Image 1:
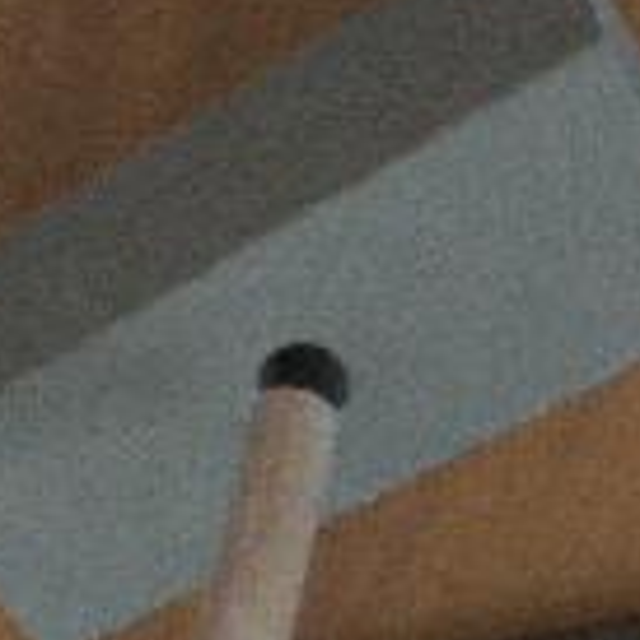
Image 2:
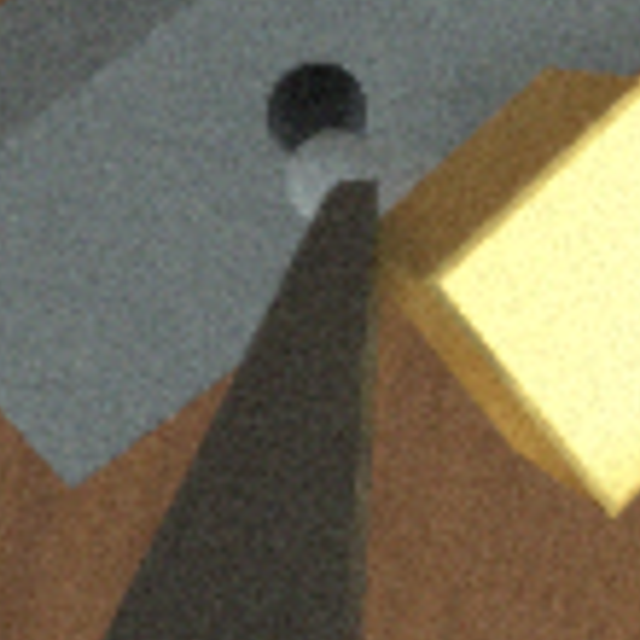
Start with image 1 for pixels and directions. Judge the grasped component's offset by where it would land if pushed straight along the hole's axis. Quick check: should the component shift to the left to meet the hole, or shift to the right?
It should shift to the right.
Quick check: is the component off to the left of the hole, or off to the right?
It's off to the left.
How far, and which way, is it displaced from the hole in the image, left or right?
1 mm left
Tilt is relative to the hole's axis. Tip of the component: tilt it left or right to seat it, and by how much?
Left by 10°
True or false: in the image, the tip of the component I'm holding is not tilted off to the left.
True
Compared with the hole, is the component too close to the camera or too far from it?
Too close
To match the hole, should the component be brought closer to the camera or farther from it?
Farther
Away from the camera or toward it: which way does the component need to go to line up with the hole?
away
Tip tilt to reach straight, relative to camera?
20° away from the camera.
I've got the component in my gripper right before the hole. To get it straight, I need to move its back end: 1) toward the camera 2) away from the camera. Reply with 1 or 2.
1
